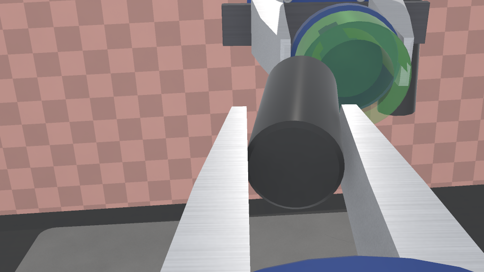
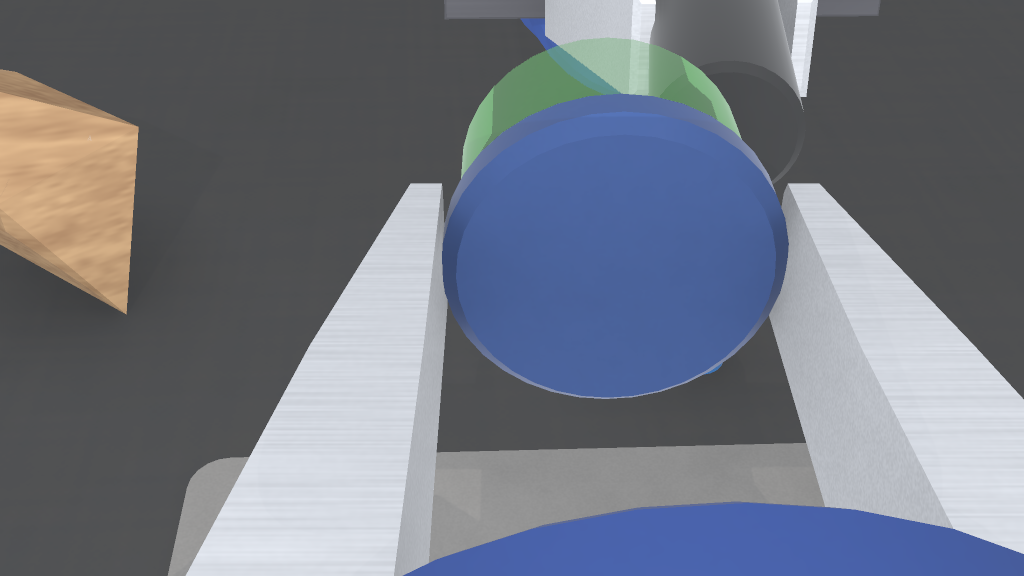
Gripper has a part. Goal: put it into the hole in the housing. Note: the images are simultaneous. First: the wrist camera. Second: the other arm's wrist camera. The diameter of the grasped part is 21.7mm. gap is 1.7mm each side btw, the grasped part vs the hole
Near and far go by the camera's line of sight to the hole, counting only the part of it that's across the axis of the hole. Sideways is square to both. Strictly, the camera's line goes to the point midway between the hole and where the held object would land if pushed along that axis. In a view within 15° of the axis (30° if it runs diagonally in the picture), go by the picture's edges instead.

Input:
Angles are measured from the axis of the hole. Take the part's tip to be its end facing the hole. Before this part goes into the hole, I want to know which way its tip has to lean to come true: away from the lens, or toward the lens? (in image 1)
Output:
Toward the lens

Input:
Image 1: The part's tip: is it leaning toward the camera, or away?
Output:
away

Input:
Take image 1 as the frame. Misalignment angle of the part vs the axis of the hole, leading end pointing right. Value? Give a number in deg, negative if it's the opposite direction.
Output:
6

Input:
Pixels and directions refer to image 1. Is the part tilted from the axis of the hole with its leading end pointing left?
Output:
no
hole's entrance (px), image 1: [354, 78]
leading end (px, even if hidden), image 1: [301, 88]
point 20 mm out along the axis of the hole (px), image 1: [366, 99]
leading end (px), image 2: [726, 137]
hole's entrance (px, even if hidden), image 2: [600, 167]
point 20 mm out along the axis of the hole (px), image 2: [591, 100]
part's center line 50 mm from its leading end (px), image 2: [712, 3]
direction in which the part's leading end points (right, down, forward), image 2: [-0.11, 0.58, -0.81]
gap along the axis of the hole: 9.2 mm
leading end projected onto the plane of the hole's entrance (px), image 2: [737, 169]
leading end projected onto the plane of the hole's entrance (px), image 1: [298, 79]
